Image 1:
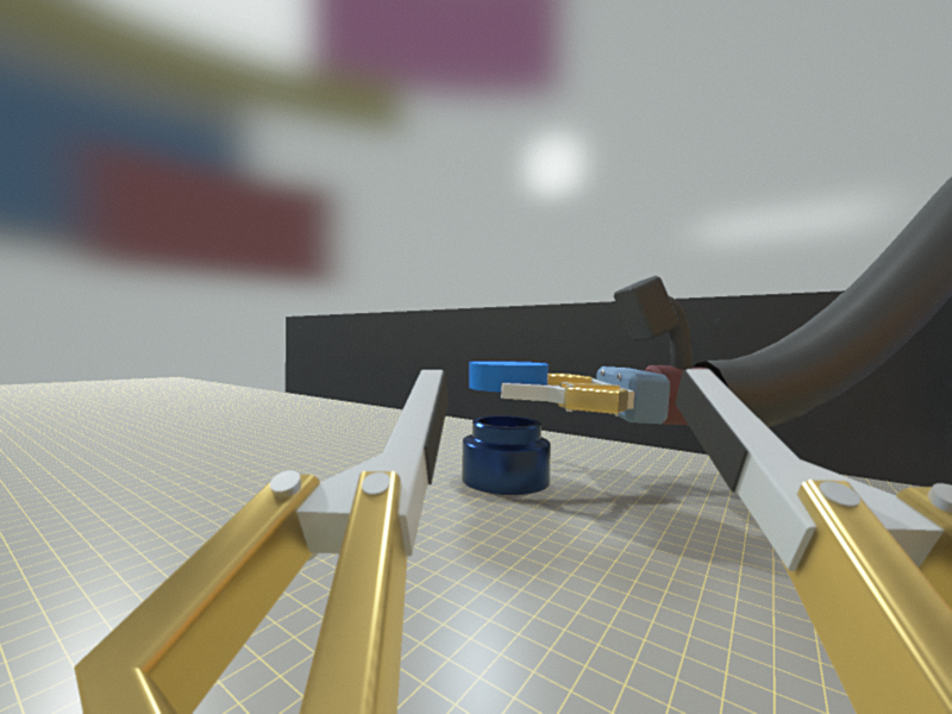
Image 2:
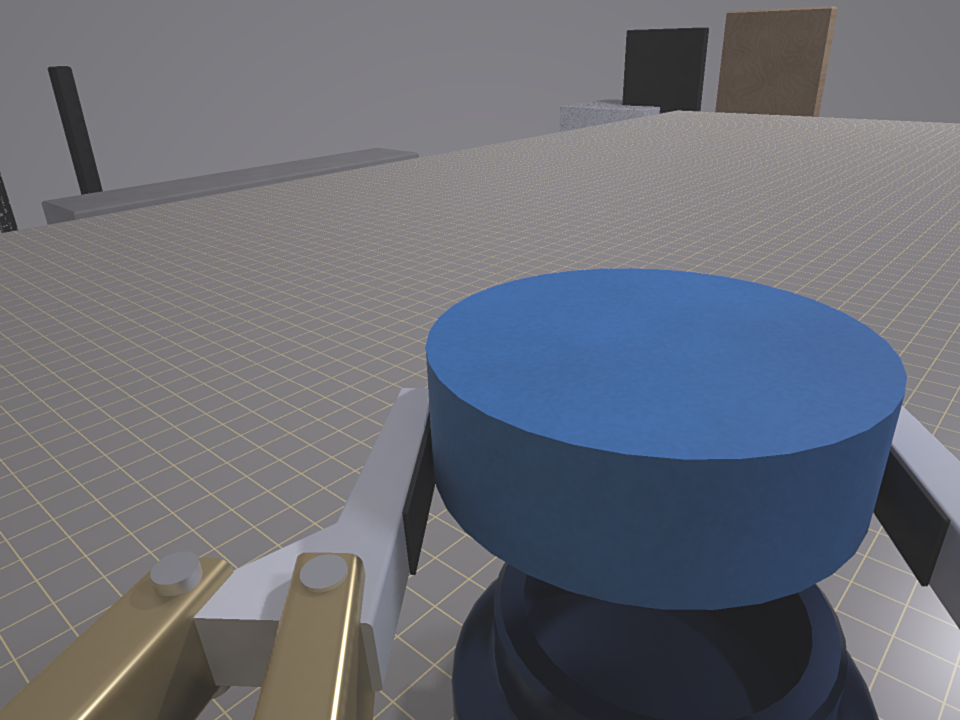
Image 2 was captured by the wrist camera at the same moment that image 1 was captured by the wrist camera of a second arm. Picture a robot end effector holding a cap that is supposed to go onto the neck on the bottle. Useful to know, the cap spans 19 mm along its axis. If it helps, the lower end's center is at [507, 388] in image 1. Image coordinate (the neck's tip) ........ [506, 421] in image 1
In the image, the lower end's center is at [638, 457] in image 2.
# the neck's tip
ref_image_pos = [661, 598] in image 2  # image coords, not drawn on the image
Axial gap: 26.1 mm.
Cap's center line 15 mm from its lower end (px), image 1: [508, 368]
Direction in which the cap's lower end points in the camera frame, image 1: [-0.02, 1.00, 0.02]
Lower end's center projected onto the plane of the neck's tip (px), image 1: [507, 422]
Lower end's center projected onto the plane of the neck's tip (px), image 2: [626, 596]
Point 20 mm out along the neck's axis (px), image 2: [673, 494]
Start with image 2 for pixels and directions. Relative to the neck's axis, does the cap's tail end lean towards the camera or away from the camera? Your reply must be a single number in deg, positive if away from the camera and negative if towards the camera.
0
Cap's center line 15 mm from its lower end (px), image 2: [647, 361]
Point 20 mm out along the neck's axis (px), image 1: [507, 395]
